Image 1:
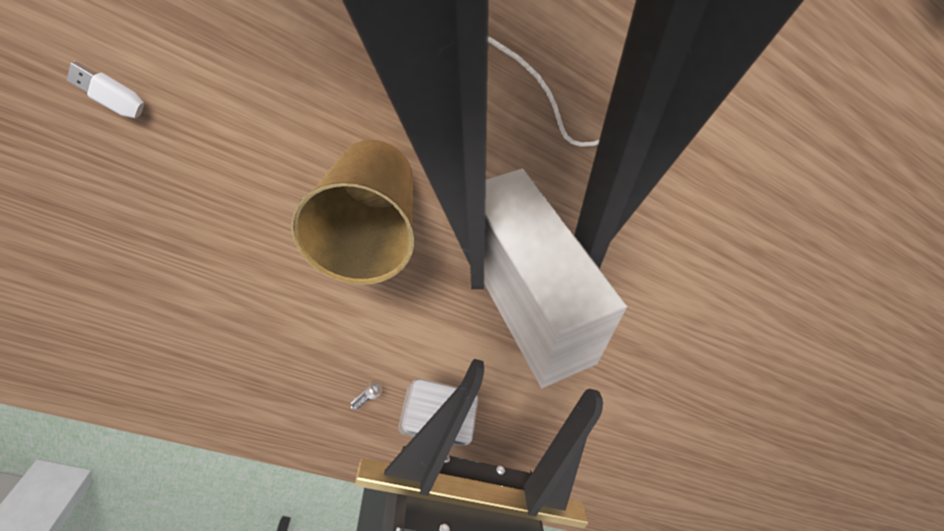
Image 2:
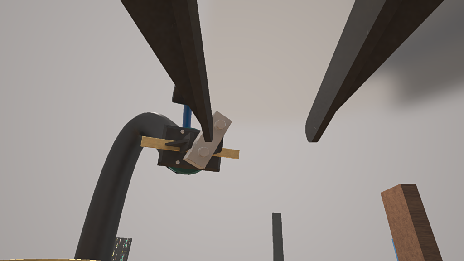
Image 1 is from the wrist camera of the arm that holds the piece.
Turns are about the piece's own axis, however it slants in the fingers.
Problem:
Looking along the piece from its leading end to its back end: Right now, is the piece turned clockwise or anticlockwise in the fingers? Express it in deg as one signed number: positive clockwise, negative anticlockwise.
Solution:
24
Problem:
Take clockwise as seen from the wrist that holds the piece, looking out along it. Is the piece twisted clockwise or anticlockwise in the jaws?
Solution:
anticlockwise
